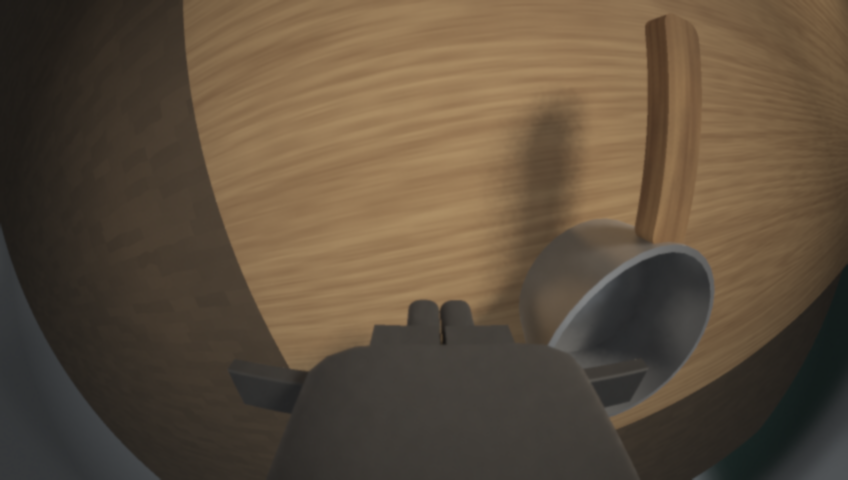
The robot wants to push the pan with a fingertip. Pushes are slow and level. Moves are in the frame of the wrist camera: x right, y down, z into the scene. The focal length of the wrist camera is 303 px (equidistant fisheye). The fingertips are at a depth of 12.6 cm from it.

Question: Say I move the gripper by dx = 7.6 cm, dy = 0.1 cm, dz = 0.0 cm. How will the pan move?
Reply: It slides, and turns clockwise by about 10° (seen from above).

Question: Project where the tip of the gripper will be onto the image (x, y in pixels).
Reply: (598, 302)

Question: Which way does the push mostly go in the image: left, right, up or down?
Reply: right

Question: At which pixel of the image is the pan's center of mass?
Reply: (610, 302)

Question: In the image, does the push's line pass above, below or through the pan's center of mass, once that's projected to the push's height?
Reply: Above it

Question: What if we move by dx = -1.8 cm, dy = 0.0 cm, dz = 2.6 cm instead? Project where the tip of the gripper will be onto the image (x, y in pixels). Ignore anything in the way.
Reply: (400, 296)

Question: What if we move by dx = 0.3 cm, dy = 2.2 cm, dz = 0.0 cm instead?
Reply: (446, 356)

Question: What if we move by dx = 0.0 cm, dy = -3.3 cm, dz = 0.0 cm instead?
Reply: (439, 230)

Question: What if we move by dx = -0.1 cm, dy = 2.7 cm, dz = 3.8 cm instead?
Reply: (434, 340)

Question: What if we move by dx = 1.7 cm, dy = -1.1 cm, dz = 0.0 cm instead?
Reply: (480, 283)

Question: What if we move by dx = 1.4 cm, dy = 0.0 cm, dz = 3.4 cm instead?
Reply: (461, 293)
